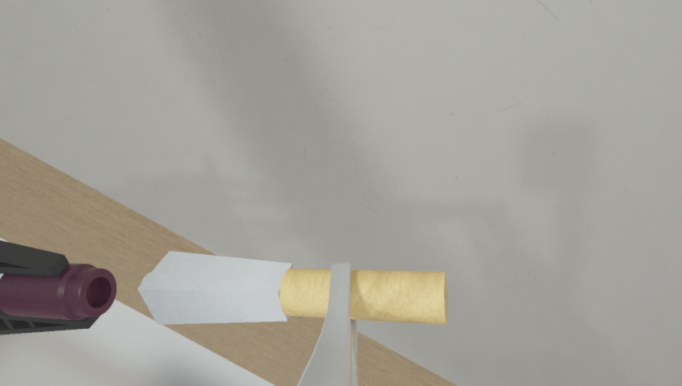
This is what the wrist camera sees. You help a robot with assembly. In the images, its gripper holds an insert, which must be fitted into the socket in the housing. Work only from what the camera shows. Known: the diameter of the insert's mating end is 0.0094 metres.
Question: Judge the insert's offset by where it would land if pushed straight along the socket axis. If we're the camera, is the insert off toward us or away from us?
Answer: toward us
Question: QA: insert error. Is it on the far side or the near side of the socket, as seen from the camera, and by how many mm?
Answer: Near side, 2.4 mm
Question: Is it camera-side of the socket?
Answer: Yes.
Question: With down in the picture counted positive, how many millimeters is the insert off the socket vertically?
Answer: -2.7 mm
